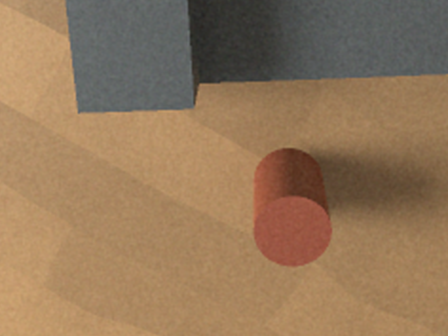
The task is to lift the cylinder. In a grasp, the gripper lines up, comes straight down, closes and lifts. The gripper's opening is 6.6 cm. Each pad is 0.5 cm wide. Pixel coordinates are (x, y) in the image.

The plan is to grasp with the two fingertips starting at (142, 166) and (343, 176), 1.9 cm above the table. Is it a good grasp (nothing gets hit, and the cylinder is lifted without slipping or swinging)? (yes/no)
no
